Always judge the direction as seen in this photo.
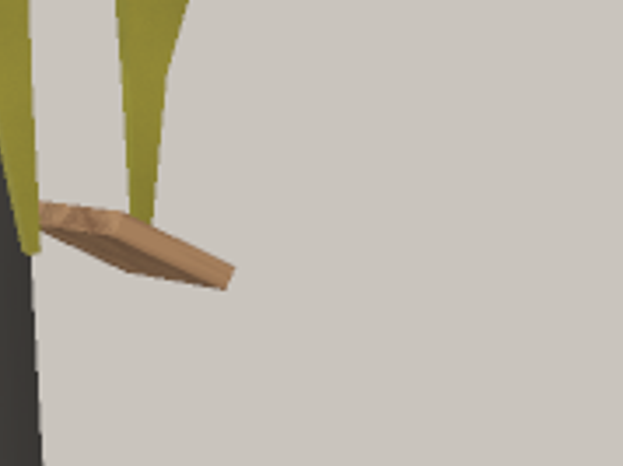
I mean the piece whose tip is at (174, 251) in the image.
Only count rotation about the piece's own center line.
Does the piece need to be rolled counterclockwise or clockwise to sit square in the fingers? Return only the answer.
Counterclockwise
